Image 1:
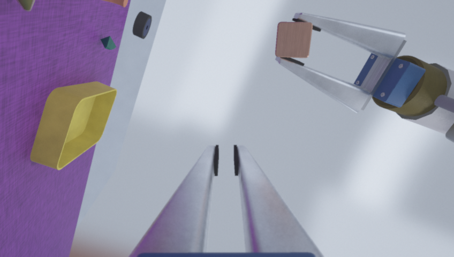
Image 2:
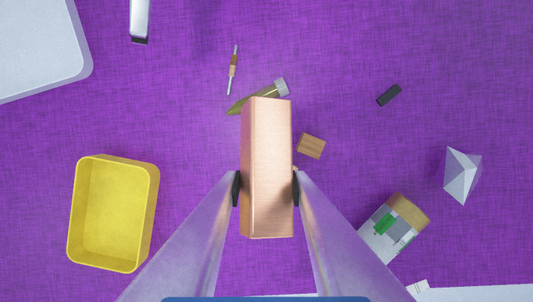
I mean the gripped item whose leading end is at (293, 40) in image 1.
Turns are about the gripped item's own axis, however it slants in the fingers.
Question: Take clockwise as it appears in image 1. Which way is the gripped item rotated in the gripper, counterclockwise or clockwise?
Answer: Counterclockwise
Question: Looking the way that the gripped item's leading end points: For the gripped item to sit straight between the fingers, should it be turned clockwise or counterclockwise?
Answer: Counterclockwise
